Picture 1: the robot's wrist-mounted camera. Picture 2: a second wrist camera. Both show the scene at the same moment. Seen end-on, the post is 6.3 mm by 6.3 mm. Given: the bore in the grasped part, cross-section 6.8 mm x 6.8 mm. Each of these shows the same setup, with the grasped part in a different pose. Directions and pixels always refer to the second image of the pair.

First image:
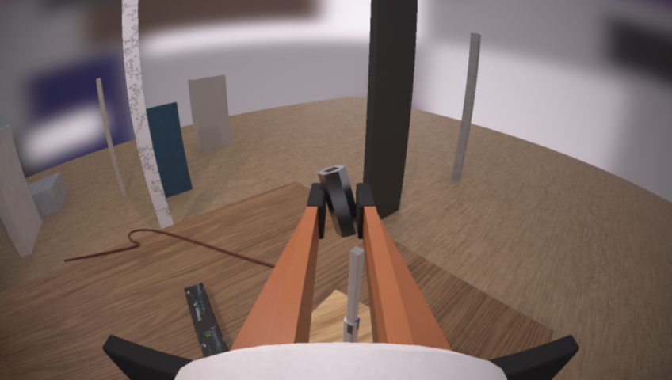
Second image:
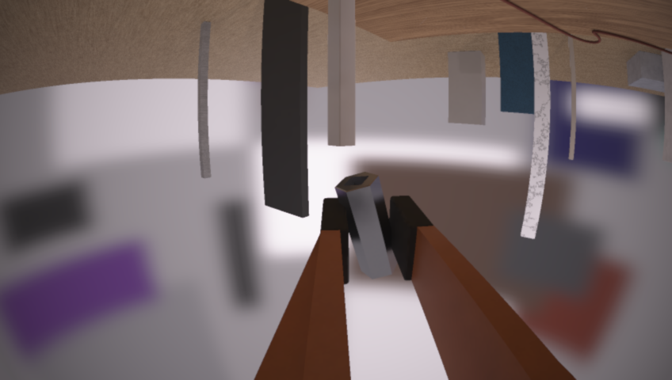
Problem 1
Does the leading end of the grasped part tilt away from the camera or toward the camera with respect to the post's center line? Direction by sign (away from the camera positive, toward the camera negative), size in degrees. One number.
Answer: -10.1

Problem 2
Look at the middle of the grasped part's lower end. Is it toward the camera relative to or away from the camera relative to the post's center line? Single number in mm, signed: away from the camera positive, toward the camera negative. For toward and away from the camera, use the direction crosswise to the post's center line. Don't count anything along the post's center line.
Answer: 3.5

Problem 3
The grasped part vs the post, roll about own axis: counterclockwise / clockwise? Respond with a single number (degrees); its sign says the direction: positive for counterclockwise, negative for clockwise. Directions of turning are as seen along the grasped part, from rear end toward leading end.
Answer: -22.4
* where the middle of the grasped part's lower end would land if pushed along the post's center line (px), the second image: (356, 144)
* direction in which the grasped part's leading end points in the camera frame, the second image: [-0.27, -0.89, -0.36]

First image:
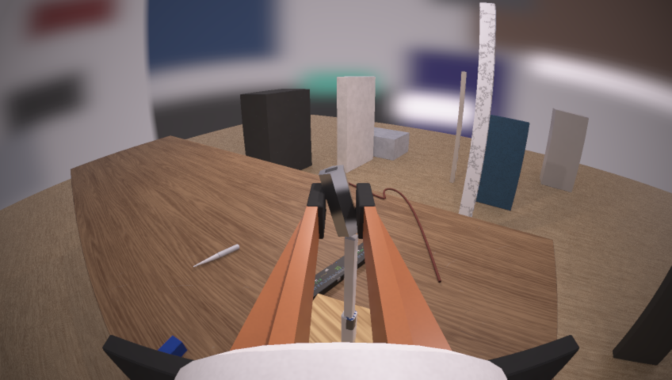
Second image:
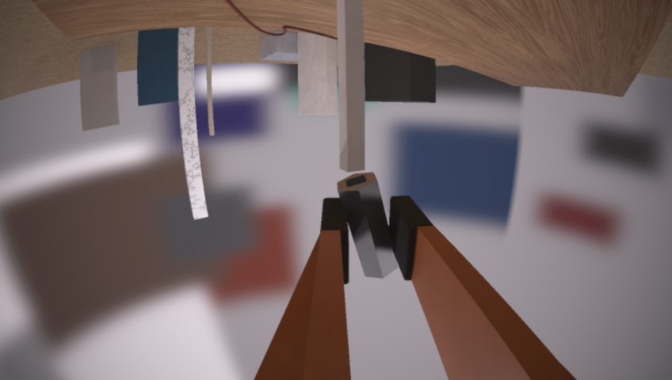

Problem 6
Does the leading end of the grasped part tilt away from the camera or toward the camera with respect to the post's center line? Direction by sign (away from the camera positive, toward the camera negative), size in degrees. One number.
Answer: -6.8

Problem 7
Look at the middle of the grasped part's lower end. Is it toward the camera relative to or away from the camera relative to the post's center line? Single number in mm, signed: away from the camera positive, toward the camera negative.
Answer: 0.2

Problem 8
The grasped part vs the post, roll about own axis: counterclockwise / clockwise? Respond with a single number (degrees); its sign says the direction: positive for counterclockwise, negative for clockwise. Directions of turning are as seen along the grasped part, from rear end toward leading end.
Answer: 22.4
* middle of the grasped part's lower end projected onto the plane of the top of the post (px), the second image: (356, 169)
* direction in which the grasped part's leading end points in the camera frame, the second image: [-0.28, -0.89, -0.36]
